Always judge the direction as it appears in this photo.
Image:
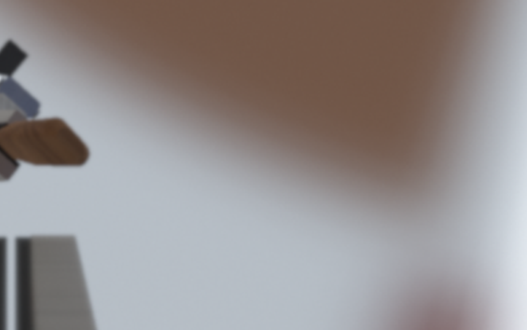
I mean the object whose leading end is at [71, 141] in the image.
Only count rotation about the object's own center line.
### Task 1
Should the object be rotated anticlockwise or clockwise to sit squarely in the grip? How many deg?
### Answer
5° anticlockwise
